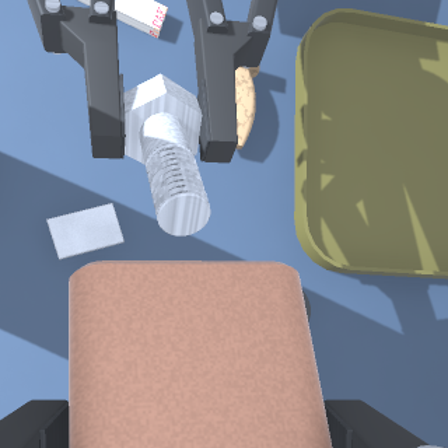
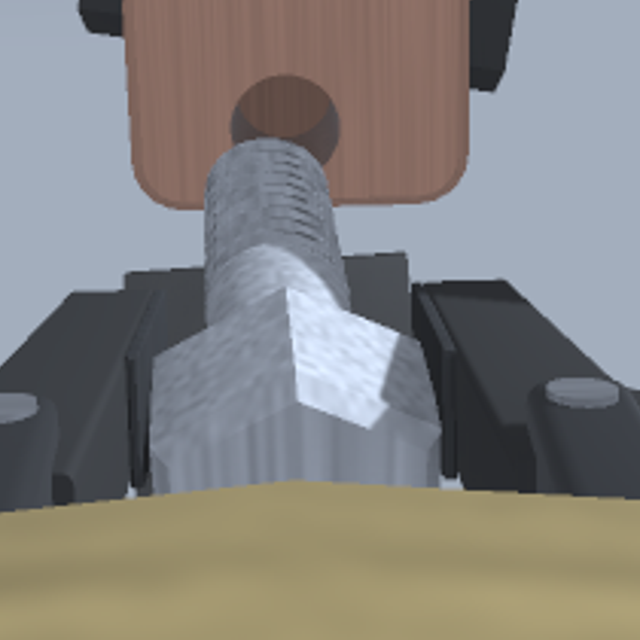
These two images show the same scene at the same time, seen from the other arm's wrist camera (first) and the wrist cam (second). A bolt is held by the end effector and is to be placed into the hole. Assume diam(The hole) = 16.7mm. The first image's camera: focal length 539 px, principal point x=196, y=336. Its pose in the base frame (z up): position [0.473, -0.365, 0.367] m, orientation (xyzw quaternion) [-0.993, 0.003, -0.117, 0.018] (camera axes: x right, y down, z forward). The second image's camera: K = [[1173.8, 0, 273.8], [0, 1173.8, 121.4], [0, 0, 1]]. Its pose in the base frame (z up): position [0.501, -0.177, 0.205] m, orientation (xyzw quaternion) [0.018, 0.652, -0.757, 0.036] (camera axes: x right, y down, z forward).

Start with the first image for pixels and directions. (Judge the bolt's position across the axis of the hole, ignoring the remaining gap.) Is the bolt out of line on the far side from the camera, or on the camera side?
On the far side from the camera, 1.3 mm.
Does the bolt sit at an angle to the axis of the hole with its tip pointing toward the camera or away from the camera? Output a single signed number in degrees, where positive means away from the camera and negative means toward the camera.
-14
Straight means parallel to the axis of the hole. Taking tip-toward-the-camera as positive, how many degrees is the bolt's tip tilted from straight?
14 degrees
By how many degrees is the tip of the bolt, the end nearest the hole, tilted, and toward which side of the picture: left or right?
6° to the right
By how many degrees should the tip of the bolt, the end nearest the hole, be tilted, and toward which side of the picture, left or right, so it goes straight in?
6° to the left
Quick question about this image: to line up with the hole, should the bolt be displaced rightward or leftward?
It should be displaced leftward.
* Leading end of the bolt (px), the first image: x=184, y=216
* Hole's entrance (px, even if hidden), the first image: x=184, y=311
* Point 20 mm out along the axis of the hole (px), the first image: x=178, y=246
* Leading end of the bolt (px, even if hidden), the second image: x=265, y=189
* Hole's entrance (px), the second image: x=285, y=128
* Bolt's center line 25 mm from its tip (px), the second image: x=277, y=308
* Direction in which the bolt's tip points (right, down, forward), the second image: [-0.06, -0.46, 0.89]
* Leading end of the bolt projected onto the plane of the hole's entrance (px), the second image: x=267, y=134
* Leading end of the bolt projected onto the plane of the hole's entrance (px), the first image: x=194, y=312
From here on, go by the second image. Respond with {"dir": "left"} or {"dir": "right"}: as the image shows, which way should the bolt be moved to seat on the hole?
{"dir": "right"}
